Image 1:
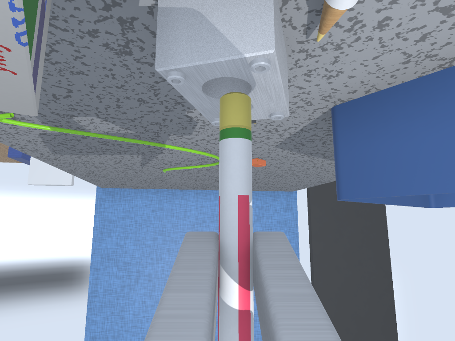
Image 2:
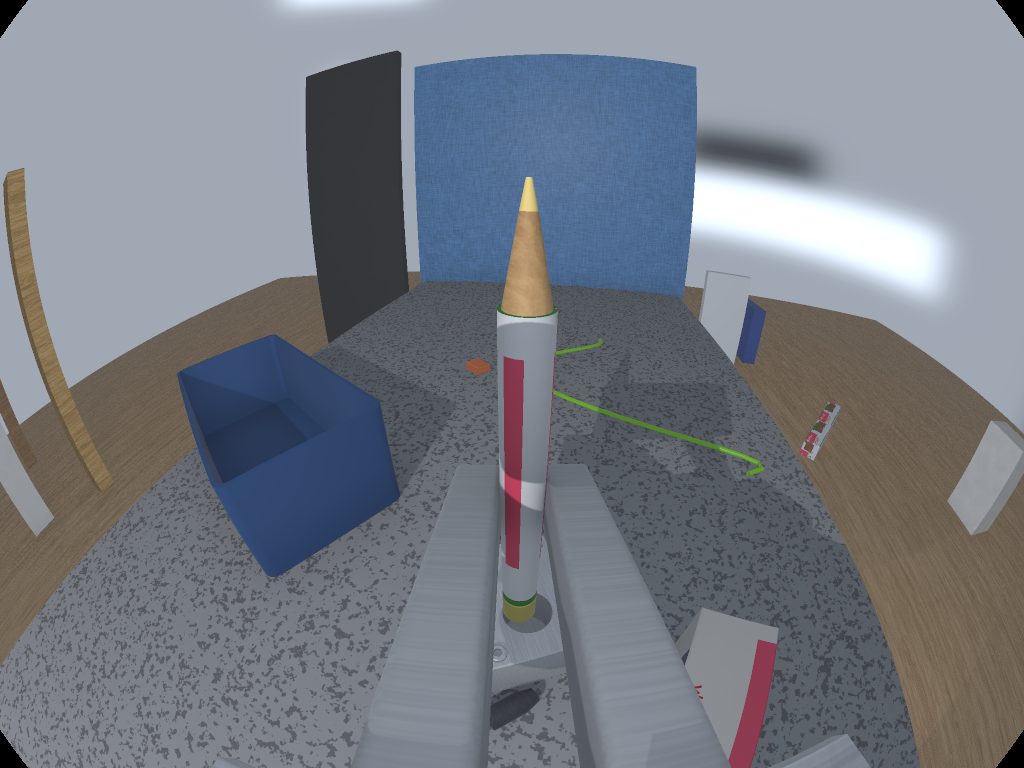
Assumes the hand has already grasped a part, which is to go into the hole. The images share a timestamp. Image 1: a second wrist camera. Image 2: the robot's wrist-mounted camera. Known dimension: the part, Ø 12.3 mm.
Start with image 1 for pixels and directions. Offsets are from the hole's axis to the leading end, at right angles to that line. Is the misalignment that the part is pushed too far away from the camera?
No
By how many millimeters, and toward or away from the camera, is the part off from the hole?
1.3 mm toward the camera.
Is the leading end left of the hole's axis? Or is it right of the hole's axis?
right
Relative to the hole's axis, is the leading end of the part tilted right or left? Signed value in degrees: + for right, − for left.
0
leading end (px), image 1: x=235, y=97
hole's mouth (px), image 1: x=226, y=89
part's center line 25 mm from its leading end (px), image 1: x=235, y=160
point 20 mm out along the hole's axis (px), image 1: x=226, y=137
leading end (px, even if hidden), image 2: x=518, y=610
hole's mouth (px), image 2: x=527, y=611
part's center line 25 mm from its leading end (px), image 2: x=520, y=576
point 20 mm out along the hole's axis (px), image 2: x=529, y=586
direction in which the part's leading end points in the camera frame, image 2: [0.00, 0.88, 0.47]
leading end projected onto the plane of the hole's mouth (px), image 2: x=518, y=614
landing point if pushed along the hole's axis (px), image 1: x=235, y=87
